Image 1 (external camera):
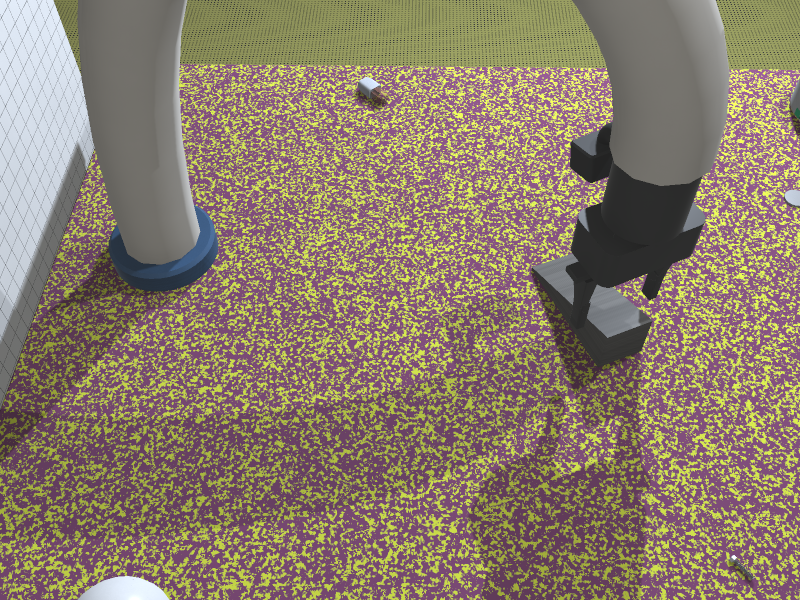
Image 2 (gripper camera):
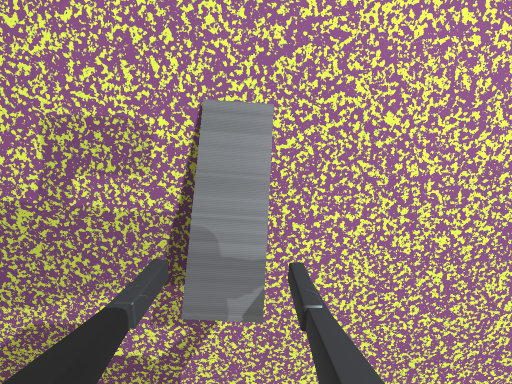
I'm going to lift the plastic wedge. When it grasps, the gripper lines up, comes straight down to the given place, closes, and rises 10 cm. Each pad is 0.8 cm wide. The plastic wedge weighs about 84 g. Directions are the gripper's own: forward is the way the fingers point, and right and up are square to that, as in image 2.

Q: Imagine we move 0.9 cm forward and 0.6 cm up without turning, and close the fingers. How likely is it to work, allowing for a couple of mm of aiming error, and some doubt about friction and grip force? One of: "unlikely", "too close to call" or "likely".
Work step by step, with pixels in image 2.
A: Open fingertips: (174, 249) and (286, 252)
Their height above the table: 2.7 cm
Way in: clear.
The fingers overlap it by 0.5 cm from their tips.
Width at the pads: 3.9 cm
Once gripped, the pads press on it head-on.
Weight: about 84 g
Center of mass: (231, 226), 0.8 cm horizontally from the middle of where it's gripped
The pads can hold that.
Answer: likely

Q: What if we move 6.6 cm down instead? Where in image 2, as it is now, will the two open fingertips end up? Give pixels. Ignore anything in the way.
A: (174, 379) and (280, 380)

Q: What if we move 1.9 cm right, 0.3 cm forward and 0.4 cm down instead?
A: (210, 273) and (325, 276)
